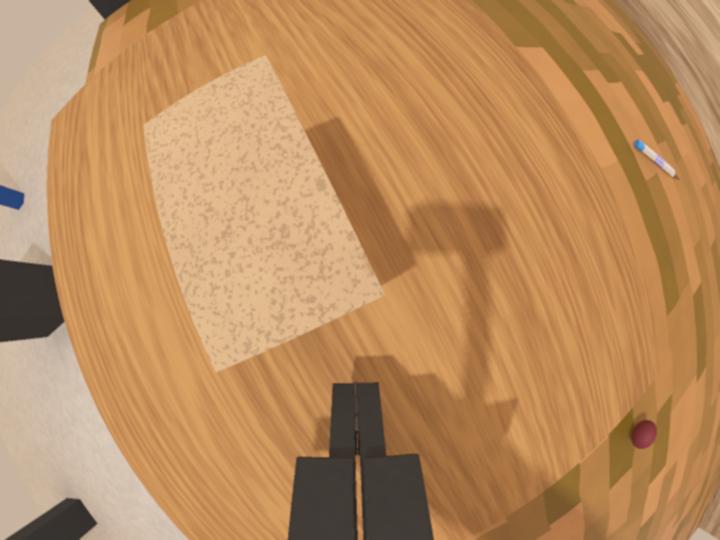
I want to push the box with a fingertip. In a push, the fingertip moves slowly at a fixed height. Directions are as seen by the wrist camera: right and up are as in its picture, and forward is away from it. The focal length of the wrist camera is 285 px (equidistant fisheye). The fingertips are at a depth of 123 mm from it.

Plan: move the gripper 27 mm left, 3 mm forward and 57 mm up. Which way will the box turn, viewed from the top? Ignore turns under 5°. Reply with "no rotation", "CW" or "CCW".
no rotation
